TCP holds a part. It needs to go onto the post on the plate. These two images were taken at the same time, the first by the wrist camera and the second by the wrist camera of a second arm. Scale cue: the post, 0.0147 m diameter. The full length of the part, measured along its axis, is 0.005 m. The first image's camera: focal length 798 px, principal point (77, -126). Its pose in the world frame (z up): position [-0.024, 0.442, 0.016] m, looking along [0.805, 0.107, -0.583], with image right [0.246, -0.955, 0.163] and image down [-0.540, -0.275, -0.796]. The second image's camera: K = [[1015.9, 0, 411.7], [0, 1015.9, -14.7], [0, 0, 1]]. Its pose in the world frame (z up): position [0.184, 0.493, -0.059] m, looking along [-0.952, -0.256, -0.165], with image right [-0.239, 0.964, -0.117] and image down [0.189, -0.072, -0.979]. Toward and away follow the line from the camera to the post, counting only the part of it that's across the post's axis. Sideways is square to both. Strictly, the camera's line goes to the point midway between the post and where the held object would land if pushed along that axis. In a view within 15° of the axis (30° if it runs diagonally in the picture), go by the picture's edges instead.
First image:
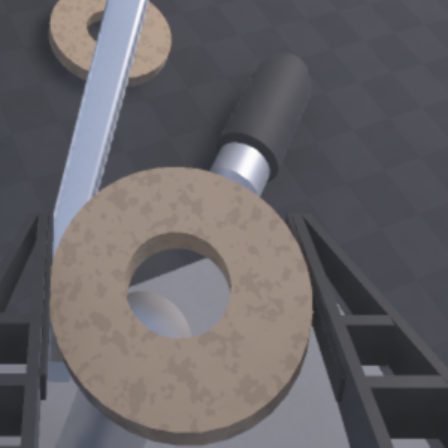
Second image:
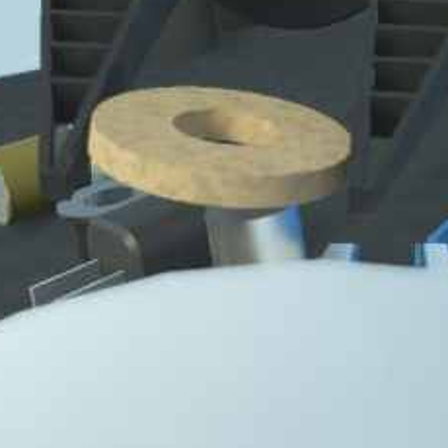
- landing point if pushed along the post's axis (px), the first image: (165, 324)
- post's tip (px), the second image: (251, 203)
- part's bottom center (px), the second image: (221, 156)

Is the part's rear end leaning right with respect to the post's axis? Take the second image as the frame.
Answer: yes

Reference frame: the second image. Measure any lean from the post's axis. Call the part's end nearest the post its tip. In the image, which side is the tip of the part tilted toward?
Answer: Left
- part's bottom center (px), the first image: (178, 298)
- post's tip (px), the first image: (148, 337)
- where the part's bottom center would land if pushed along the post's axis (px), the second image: (229, 210)
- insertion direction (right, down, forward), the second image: [0.12, 0.98, 0.17]

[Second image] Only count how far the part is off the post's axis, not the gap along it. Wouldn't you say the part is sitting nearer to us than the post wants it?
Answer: Yes

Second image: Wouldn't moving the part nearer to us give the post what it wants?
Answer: No
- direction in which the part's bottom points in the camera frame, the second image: [-0.16, 0.97, 0.16]

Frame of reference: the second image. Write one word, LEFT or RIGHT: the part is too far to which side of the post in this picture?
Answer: LEFT
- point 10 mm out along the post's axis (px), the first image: (162, 307)
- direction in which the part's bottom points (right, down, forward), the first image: [0.12, 0.80, 0.59]
